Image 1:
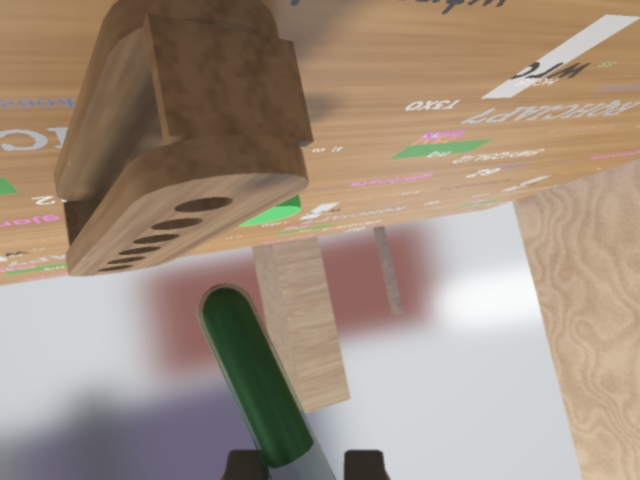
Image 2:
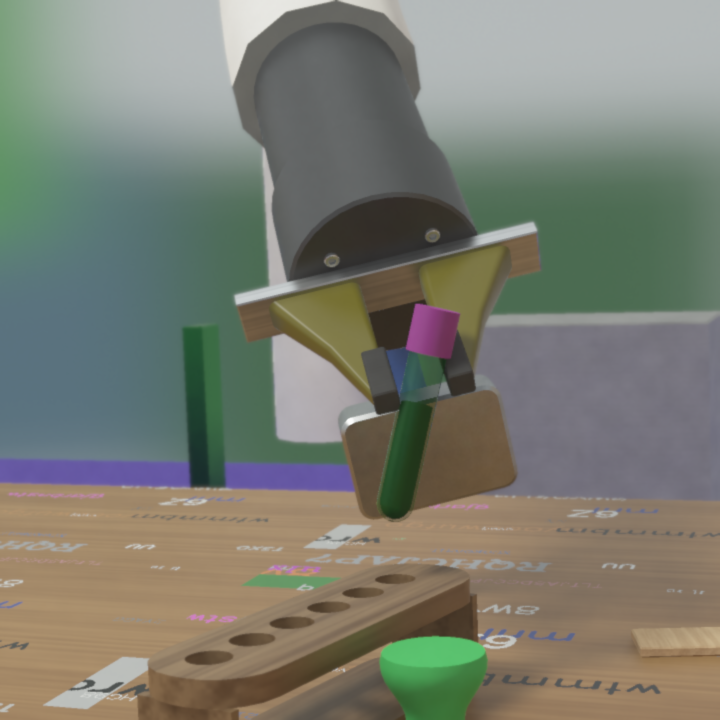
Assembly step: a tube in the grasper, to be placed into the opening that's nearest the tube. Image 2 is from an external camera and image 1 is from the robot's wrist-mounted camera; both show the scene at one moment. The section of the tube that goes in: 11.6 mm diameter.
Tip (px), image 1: (214, 286)
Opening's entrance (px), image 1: (204, 205)
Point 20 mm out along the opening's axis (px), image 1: (220, 296)
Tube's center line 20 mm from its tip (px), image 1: (255, 374)
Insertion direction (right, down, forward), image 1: [-0.20, -0.97, 0.10]
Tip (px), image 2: (391, 521)
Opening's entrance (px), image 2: (395, 579)
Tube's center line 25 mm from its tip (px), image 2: (408, 442)
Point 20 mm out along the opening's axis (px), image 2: (392, 515)
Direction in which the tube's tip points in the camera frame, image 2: [-0.21, 0.97, 0.09]
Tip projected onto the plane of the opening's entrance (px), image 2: (393, 577)
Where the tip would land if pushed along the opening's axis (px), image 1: (200, 203)
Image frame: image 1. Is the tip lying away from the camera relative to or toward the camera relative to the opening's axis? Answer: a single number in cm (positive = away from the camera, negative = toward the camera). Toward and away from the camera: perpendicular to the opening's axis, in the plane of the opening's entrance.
-0.2
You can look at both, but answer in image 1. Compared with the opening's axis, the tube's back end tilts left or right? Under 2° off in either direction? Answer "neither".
Right
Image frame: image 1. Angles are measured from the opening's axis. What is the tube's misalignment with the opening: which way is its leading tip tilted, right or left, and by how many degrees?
Left, 14 degrees
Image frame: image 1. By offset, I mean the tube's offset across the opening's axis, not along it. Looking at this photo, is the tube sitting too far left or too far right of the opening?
It's sitting too far left.
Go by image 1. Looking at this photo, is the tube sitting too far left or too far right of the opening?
It's sitting too far left.
